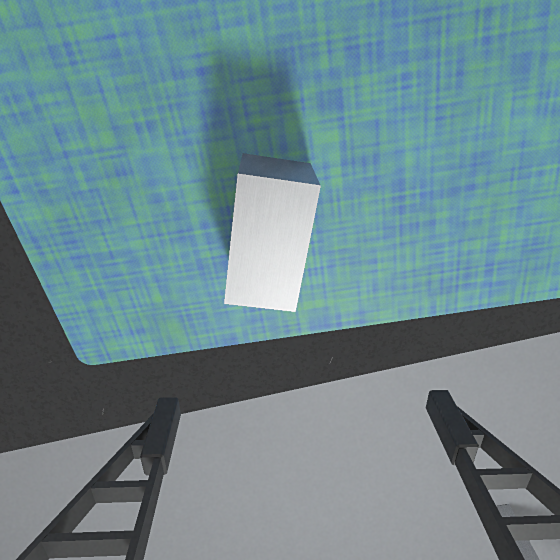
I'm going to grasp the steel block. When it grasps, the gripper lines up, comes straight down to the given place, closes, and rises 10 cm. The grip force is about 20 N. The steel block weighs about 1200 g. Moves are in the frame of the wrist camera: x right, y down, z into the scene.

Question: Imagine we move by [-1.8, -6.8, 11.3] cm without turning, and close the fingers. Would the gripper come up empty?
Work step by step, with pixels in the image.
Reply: Open fingertips: [197, 229] and [327, 227]
Their height above the table: 2.8 cm
Way in: clear.
The fingers overlap it by 2.3 cm from their tips.
Width at the pads: 4.3 cm
Once gripped, the pads press on it about 10° from head-on.
Weight: about 1200 g
Center of mass: [268, 231], 0.3 cm horizontally from the middle of where it's gripped
The pads can hold that.
Answer: No.

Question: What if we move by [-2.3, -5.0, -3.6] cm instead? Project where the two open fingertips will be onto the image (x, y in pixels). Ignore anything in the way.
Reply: [36, 229] and [383, 223]

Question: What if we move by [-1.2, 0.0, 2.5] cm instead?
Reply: [162, 384] and [368, 379]

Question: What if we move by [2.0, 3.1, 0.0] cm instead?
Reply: [245, 508] and [491, 499]

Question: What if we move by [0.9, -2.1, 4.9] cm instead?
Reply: [230, 321] and [408, 317]

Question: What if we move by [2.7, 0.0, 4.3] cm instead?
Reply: [270, 373] and [454, 369]

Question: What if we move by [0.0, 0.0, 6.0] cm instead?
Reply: [212, 365] and [379, 360]

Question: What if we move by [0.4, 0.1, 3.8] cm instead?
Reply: [213, 378] and [403, 373]

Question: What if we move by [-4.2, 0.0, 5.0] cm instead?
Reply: [110, 370] and [288, 365]
